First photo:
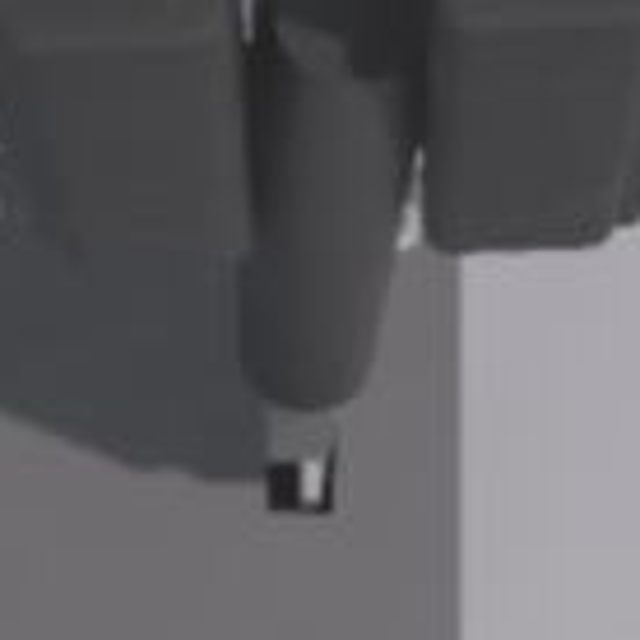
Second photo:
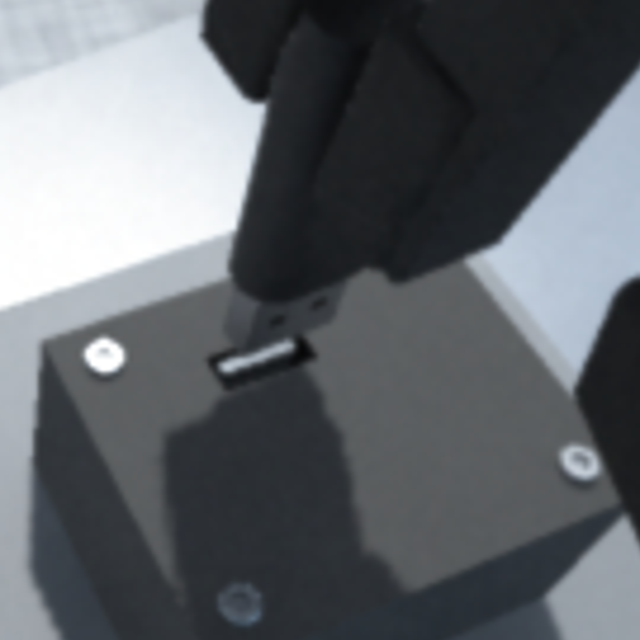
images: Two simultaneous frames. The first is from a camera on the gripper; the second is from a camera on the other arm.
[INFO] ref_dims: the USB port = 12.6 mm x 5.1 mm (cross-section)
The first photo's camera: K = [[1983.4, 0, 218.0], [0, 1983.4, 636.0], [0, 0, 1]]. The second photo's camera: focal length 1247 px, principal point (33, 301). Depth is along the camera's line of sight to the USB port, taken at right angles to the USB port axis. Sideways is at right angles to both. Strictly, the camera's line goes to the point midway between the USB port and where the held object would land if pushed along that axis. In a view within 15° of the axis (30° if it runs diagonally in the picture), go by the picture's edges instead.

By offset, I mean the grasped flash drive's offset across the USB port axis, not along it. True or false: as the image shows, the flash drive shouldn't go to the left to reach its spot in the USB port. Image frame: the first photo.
True
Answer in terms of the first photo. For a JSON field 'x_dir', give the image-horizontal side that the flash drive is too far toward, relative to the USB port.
left
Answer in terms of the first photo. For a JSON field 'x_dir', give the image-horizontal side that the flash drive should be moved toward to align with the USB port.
right
